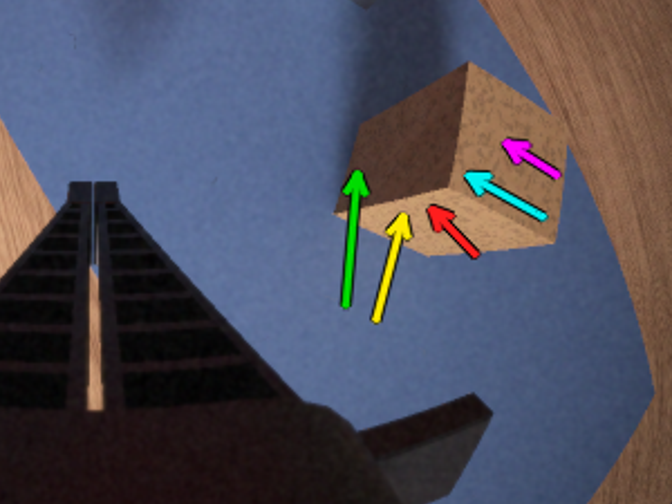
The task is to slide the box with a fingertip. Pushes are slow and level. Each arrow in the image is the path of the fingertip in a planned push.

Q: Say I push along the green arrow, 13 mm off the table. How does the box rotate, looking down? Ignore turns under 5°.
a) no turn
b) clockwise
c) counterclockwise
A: b
